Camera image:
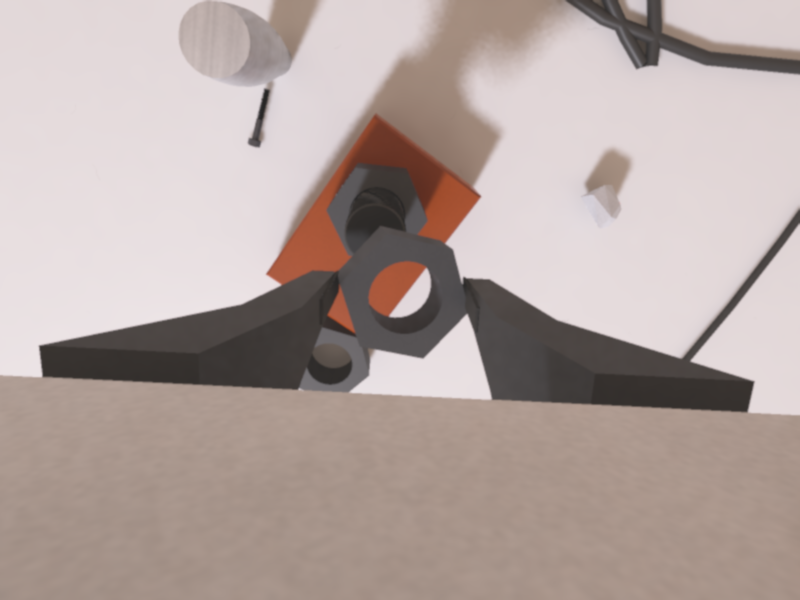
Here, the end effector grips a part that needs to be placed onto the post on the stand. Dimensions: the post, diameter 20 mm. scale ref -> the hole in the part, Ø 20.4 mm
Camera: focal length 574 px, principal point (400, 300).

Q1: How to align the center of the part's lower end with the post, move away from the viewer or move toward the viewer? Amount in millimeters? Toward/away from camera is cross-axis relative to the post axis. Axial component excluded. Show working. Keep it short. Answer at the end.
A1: Leading end at (397, 284), post at (374, 234)
Gap along the axis ≈ 11.5 mm
Pushed straight on, it lands at (397, 273)
Its miss has a component of 38.2 px away from the viewer
Scale that way ≈ 3.06 px/mm
Offset = 38.2 / 3.06 = 12.5 mm
Answer: toward, 12.5 mm

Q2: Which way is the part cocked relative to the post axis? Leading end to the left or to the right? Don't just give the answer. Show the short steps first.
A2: Leading end at (397, 284)
10 mm back along its center line: (402, 292)
If it were straight, that would be at (397, 295)
The difference has a component of 4.4 px to the right
At about 3.51 px/mm, that's 4.4 / 3.51 = 1.3 mm
Its rear end leans asin(1.3 / 10) = 7° that way, so its leading end points to the left
Answer: left

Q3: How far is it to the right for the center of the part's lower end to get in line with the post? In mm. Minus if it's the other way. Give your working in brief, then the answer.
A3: Leading end at (397, 284), post at (374, 234)
Gap along the axis ≈ 11.5 mm
Pushed straight on, it lands at (397, 273)
Its miss has a component of 23.6 px to the right
Scale that way ≈ 3.16 px/mm
Offset = 23.6 / 3.16 = 7.5 mm
Answer: -7.5

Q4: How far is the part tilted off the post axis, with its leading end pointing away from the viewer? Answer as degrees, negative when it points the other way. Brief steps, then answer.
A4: Leading end at (397, 284)
10 mm back along its center line: (402, 292)
If it were straight, that would be at (397, 295)
The difference has a component of 3.2 px toward the viewer
At about 3.32 px/mm, that's 3.2 / 3.32 = 1.0 mm
Its rear end leans asin(1.0 / 10) = 6° that way, so its leading end points away from the viewer
Answer: 6

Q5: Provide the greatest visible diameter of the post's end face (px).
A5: 58 px

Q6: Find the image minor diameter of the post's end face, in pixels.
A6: 56 px

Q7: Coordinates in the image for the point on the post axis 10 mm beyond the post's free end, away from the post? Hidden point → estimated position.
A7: (373, 242)

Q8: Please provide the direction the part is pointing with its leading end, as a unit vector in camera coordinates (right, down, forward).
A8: [-0.14, -0.25, 0.96]

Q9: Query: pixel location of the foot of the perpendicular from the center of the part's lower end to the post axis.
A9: (373, 243)
